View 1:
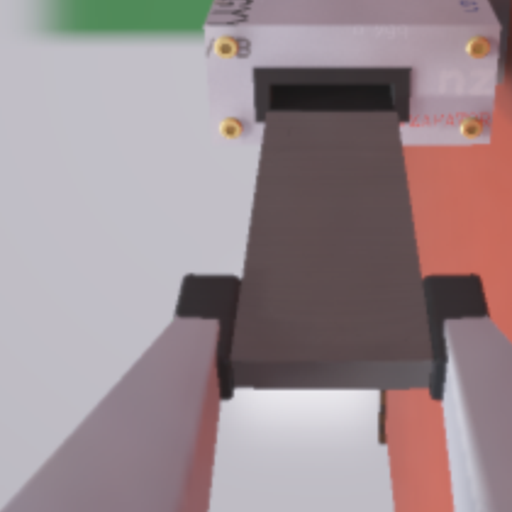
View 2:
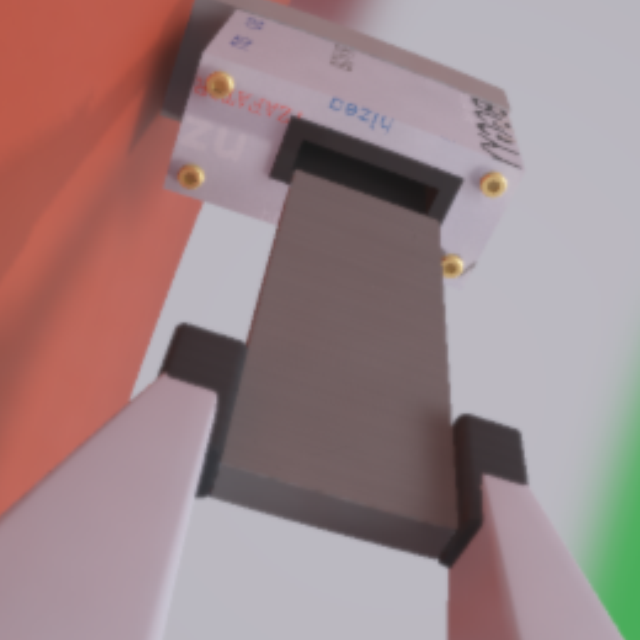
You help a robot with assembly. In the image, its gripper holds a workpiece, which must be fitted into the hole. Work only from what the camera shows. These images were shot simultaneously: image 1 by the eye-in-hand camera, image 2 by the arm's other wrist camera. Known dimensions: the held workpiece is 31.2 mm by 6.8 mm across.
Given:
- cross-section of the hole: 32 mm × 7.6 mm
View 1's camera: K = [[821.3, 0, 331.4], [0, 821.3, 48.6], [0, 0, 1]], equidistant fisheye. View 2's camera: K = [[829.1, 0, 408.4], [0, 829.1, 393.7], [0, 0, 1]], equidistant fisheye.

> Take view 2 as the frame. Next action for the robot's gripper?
It's lined up and straight, so slide it straight in.
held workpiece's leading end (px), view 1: (331, 123)
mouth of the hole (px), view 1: (331, 97)
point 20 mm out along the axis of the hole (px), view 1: (331, 135)
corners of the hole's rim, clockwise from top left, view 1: (268, 83), (394, 83), (393, 110), (269, 110)
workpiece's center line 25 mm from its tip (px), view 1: (331, 180)
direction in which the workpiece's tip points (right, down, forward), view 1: [0.00, -0.40, 0.92]
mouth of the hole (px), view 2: (365, 178)
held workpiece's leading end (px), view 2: (362, 208)
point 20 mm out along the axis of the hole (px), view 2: (361, 221)
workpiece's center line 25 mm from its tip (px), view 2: (356, 272)
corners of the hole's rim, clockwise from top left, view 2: (302, 139), (439, 189), (426, 217), (291, 169)
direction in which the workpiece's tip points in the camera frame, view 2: [0.00, -0.64, 0.77]
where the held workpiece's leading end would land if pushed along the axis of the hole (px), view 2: (365, 178)
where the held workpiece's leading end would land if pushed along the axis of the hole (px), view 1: (331, 96)
